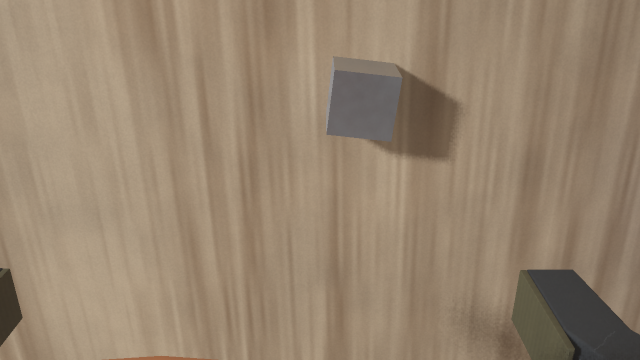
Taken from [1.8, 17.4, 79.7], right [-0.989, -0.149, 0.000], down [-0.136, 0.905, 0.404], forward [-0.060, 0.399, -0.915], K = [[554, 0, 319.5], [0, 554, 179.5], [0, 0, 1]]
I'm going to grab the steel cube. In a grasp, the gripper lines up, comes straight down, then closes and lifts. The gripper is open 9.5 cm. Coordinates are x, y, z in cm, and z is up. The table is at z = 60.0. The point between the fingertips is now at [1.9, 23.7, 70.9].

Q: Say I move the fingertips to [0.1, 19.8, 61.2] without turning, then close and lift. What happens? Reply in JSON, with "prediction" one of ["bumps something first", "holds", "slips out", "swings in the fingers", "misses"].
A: {"prediction": "misses"}
